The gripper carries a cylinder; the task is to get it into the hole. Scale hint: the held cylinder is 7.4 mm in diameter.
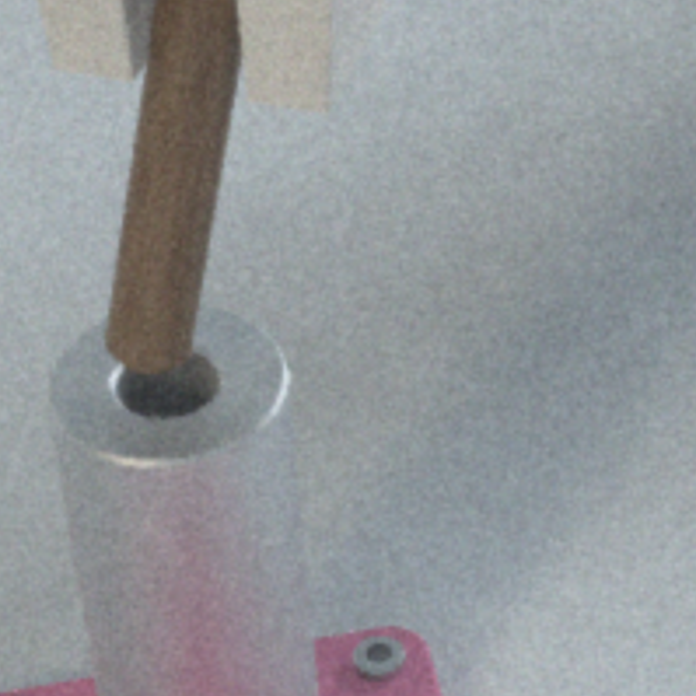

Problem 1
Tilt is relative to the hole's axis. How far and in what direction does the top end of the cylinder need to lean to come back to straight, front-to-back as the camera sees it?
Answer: 2° toward the camera

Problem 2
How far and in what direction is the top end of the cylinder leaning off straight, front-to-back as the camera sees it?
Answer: 2° away from the camera

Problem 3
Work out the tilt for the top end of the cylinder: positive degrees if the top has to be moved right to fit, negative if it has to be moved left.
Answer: -13°

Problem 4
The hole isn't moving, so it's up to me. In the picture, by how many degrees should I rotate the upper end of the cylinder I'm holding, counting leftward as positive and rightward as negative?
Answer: 13°

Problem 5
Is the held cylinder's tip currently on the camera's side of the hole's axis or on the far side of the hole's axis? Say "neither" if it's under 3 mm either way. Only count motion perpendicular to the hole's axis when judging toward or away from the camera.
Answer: neither

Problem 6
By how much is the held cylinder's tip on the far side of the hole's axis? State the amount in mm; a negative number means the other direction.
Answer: -1

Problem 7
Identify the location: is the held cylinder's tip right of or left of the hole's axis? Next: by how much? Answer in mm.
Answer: 1 mm left
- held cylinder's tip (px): (146, 353)
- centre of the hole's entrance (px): (167, 380)
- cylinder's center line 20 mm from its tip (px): (177, 159)
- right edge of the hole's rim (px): (218, 373)
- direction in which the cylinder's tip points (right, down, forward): [-0.20, 0.76, 0.61]
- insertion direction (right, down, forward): [0.02, 0.73, 0.69]
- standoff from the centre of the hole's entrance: 4 mm
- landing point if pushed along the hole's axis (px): (151, 387)
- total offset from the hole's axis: 2 mm
